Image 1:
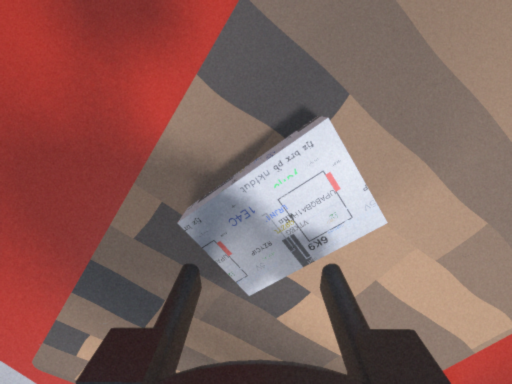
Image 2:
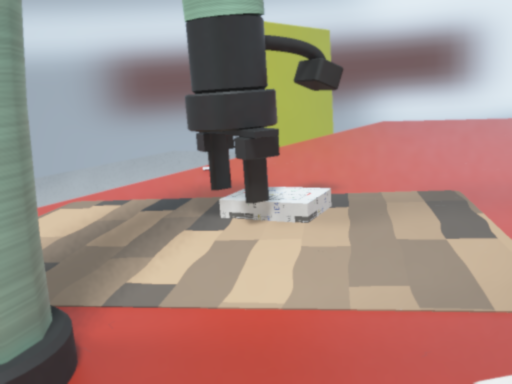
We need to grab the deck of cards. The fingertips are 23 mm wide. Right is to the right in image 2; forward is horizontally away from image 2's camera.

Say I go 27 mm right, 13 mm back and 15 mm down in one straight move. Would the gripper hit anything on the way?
Yes
